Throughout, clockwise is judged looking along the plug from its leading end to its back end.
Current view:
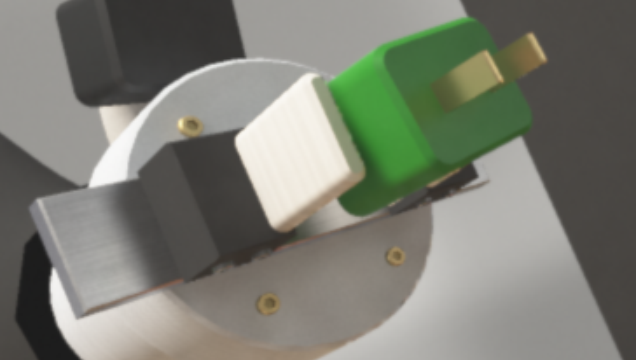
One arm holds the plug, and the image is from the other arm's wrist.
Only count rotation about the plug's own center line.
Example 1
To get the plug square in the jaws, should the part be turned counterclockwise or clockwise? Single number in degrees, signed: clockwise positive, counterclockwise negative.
9
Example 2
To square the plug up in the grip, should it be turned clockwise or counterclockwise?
clockwise
